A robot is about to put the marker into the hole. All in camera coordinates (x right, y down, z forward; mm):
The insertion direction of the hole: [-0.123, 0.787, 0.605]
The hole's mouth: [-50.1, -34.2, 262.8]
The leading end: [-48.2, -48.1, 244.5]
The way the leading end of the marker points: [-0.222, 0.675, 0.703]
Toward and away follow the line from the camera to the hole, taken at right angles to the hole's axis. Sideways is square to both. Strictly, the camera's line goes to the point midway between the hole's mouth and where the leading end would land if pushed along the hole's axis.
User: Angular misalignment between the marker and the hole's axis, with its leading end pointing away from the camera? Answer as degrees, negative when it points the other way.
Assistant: +9
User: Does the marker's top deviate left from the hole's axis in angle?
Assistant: No
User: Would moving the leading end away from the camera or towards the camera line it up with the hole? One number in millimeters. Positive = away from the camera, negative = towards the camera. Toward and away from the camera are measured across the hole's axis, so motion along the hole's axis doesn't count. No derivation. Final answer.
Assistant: +5.8
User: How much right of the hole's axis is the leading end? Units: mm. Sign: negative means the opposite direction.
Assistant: -1.7
